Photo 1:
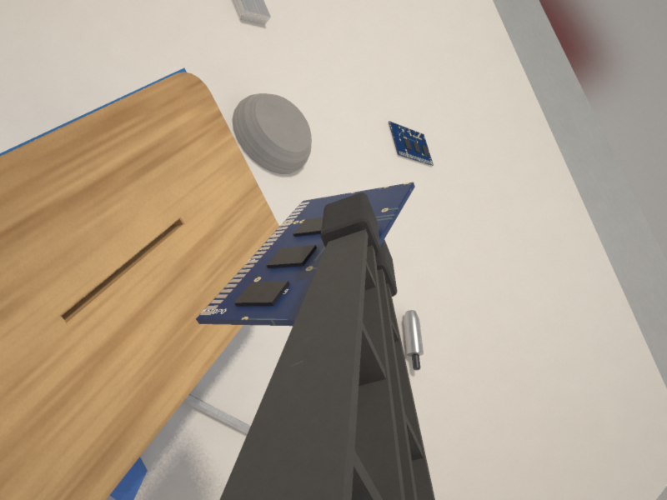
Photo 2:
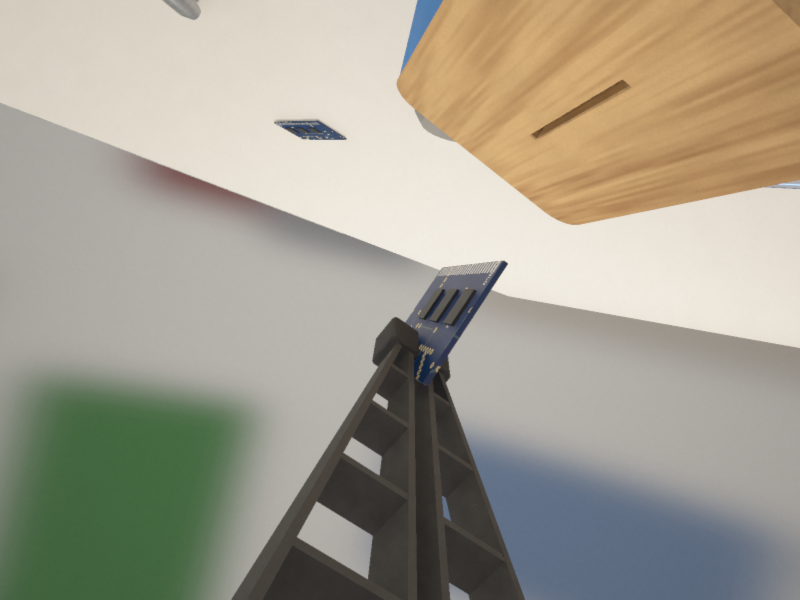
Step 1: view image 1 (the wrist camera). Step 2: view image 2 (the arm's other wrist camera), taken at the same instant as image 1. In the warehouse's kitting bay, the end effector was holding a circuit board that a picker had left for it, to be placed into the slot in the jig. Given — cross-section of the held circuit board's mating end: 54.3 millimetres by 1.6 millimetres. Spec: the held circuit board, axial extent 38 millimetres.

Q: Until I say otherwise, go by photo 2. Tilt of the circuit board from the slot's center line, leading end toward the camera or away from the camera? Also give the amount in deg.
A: 0.0 degrees
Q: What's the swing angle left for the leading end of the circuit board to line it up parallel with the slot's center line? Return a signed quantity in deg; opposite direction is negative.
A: 0.0
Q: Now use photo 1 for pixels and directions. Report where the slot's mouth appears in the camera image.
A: (130, 264)
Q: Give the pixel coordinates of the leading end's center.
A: (258, 253)
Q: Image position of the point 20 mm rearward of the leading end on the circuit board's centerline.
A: (316, 247)
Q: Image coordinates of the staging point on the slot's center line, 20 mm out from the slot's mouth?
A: (166, 260)
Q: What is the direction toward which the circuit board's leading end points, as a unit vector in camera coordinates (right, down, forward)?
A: [-0.83, 0.09, 0.55]
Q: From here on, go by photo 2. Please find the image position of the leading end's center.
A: (470, 265)
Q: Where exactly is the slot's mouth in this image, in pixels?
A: (572, 114)
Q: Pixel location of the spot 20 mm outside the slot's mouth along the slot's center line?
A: (539, 163)
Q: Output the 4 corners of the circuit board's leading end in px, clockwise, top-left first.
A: (443, 266), (502, 259), (507, 263), (446, 269)
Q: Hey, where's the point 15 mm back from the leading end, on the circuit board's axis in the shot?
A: (443, 305)
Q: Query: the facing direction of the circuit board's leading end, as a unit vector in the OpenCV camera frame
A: [0.56, -0.82, 0.12]
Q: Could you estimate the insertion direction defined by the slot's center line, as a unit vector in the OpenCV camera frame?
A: [0.56, -0.82, 0.12]
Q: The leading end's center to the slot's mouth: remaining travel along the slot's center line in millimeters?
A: 59.9 mm
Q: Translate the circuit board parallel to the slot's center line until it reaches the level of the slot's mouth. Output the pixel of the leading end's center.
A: (571, 113)
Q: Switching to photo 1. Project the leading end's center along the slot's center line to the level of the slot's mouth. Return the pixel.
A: (131, 265)
